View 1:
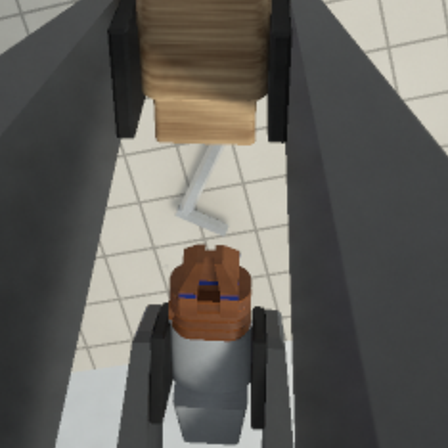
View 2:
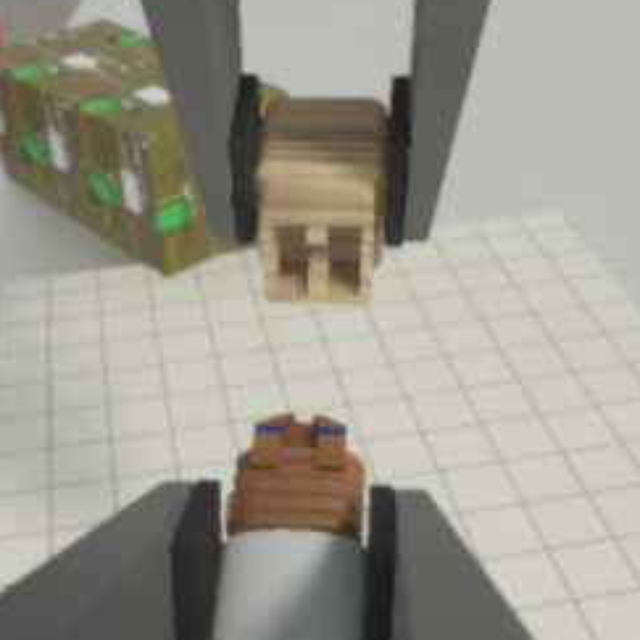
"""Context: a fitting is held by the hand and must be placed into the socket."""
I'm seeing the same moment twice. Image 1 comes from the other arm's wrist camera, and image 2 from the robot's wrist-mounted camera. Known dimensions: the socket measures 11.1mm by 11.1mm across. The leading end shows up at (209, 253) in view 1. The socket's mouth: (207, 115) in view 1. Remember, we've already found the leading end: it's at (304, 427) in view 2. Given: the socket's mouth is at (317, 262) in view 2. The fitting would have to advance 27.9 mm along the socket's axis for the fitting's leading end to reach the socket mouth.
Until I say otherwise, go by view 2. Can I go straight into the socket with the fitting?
Yes. It's lined up and straight, so push it straight in.

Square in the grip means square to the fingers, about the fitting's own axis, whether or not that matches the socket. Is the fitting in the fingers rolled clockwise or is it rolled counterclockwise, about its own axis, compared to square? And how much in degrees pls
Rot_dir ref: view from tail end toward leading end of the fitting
0 degrees

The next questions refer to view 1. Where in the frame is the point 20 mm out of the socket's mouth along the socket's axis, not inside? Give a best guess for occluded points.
(209, 218)

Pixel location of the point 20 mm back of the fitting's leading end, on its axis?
(211, 335)

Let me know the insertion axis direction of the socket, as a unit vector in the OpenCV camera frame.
[-0.01, -0.88, -0.48]

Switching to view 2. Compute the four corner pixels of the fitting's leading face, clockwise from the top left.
(284, 413), (323, 414), (323, 440), (285, 439)

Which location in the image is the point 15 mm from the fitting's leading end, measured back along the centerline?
(295, 536)

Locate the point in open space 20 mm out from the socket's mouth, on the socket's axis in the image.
(308, 375)

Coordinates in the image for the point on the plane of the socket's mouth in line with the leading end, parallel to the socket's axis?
(317, 263)

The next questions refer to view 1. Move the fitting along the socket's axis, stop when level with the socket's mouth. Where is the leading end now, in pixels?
(208, 114)
